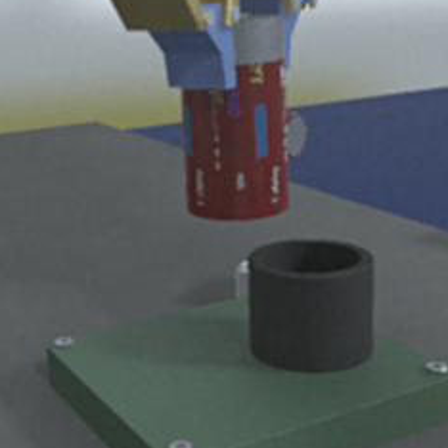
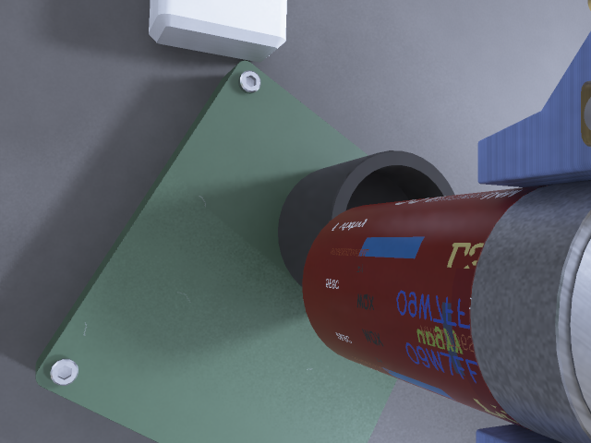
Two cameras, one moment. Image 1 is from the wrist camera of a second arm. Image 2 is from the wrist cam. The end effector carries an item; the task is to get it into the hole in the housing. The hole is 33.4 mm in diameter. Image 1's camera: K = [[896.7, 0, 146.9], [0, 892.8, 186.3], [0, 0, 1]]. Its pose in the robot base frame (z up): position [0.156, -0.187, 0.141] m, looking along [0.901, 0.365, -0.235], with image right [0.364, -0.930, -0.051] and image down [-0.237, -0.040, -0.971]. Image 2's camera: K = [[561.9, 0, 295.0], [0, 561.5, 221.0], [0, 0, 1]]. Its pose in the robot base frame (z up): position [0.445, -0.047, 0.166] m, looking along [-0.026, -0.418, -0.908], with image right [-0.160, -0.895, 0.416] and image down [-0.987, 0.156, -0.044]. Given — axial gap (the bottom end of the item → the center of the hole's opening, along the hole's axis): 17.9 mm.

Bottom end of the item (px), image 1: (237, 207)
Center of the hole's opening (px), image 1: (309, 256)
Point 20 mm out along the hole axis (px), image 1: (309, 198)
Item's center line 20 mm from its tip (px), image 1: (235, 147)
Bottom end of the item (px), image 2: (372, 283)
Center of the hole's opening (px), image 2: (400, 230)
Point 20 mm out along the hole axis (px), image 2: (453, 227)
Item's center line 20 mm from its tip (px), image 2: (432, 290)
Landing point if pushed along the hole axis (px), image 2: (332, 279)
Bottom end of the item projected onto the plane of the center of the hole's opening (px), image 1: (239, 260)
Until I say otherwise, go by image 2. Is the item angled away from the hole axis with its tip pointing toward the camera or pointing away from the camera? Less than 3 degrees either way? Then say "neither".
neither
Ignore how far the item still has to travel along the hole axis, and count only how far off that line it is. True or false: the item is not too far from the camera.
True
